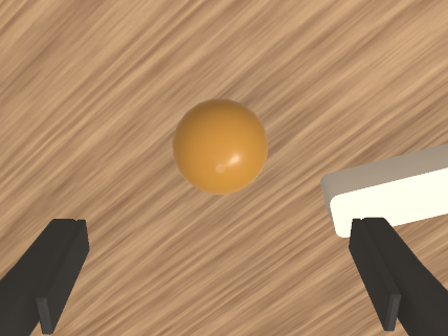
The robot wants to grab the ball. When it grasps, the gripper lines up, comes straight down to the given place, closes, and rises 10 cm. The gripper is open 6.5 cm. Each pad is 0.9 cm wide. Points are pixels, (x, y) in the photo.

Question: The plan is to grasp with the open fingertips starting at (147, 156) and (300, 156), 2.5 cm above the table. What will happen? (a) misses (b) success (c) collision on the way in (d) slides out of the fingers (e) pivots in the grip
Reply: b
